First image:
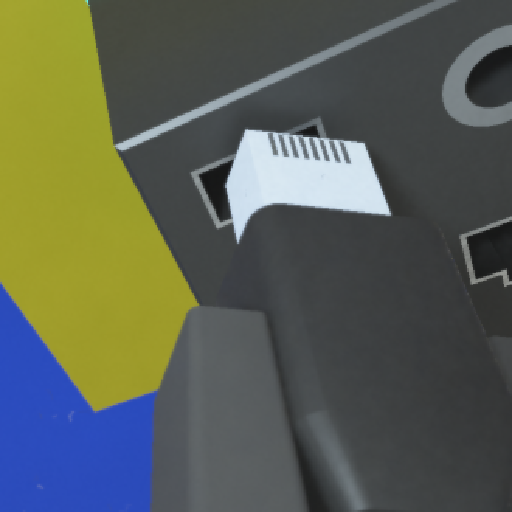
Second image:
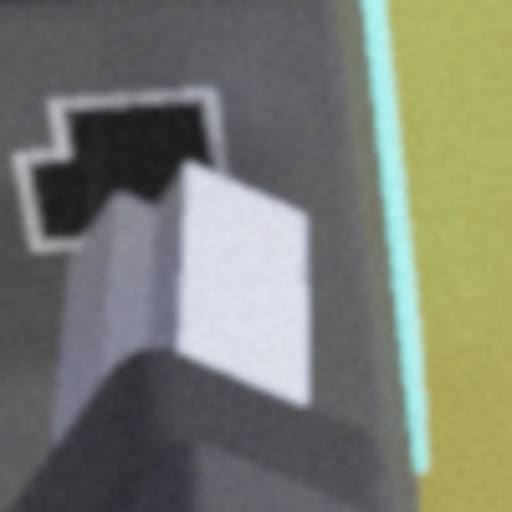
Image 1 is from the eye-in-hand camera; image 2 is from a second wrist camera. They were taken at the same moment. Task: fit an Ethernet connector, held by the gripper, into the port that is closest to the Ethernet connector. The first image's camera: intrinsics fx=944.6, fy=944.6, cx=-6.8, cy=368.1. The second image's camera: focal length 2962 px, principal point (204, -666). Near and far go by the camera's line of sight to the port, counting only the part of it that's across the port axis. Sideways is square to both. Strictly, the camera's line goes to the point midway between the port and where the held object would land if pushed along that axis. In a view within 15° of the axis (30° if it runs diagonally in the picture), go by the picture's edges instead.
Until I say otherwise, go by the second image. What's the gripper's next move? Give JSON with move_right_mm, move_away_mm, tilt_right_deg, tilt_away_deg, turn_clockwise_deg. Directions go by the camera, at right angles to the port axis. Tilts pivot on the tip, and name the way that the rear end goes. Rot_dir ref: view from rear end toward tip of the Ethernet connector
{"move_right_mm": -2.3, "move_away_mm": -2.5, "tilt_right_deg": 0, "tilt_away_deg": 3, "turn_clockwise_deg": -35}
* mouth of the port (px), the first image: (265, 175)
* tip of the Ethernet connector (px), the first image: (292, 163)
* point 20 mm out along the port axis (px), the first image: (313, 309)
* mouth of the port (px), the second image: (147, 193)
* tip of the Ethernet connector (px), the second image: (190, 264)
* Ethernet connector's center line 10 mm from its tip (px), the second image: (184, 416)
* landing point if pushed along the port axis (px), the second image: (191, 232)
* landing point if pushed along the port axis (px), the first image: (287, 150)
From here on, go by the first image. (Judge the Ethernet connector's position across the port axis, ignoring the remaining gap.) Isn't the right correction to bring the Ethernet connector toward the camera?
No
